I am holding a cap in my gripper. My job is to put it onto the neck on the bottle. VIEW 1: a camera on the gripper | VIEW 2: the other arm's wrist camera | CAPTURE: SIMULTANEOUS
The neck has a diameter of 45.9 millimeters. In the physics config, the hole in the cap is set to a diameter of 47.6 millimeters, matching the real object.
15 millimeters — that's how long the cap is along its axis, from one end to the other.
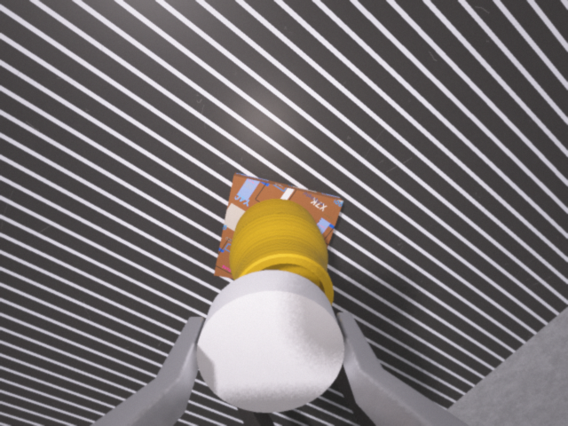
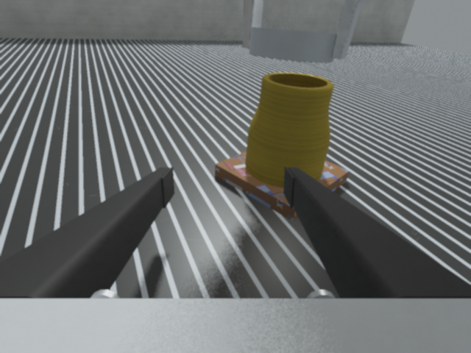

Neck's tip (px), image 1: [283, 300]
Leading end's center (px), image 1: [271, 327]
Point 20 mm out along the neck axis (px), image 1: [288, 334]
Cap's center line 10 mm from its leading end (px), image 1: [271, 346]
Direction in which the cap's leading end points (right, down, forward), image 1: [-0.05, -0.26, 0.96]
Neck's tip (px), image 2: [297, 79]
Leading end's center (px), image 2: [290, 57]
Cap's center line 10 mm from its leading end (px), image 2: [293, 39]
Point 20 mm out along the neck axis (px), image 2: [303, 46]
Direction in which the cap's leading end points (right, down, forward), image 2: [-0.08, 0.89, 0.46]
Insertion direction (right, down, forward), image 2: [-0.06, 0.85, 0.52]
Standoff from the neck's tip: 13.2 mm
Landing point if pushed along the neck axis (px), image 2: [287, 79]
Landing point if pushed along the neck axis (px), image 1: [270, 306]

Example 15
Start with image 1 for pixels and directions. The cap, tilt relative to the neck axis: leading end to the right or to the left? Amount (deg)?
Right, 1°

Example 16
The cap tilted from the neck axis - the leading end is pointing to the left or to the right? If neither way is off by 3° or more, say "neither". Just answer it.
neither

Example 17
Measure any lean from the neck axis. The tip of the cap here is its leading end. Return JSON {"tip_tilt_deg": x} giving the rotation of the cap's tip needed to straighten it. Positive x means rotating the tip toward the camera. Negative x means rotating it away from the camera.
{"tip_tilt_deg": 4}

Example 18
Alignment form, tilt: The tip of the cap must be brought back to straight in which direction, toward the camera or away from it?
The tip must be brought back 4° toward the camera.

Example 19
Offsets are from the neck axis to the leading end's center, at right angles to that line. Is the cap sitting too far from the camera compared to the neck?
Yes

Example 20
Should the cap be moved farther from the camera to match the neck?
No
